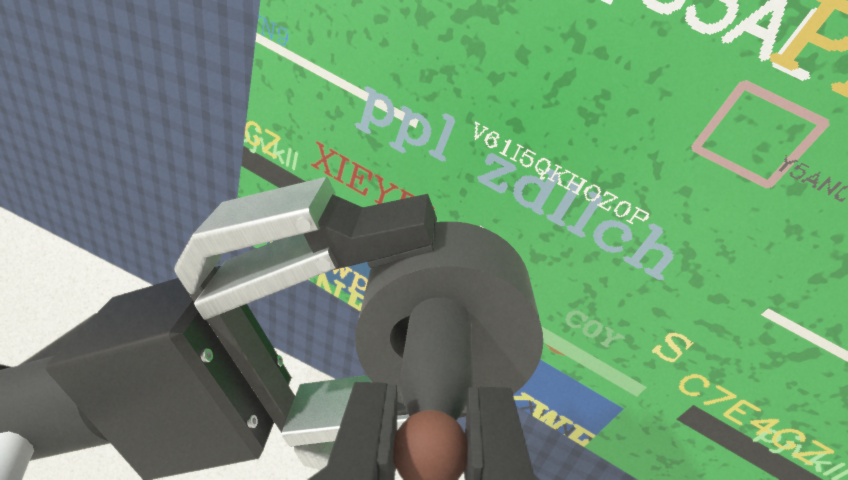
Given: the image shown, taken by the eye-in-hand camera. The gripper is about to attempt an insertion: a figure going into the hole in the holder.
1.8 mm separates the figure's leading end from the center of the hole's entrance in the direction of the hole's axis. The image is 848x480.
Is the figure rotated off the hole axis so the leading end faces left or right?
Right
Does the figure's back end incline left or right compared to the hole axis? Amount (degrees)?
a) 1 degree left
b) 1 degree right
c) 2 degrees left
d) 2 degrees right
c
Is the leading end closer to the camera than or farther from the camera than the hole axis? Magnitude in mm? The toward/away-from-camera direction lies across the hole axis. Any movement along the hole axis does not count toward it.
Closer, 8 mm
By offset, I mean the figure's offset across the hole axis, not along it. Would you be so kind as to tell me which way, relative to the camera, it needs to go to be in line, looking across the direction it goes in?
Away from the camera
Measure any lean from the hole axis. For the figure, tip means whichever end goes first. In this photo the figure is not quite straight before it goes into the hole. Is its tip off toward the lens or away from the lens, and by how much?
Away from the lens, 3°
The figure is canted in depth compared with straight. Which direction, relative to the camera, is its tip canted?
Away from the camera
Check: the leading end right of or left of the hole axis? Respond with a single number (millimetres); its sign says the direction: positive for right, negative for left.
6
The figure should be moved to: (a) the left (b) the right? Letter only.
a
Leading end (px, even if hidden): (440, 323)
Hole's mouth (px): (420, 339)
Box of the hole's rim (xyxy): [389, 314, 452, 363]
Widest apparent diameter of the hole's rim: 62 px
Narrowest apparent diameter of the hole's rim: 49 px
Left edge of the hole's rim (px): (389, 338)
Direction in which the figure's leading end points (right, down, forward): [0.07, -0.44, 0.90]
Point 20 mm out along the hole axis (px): (418, 383)
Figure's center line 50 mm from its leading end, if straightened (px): (438, 455)
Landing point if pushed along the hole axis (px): (440, 319)
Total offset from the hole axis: 10 mm
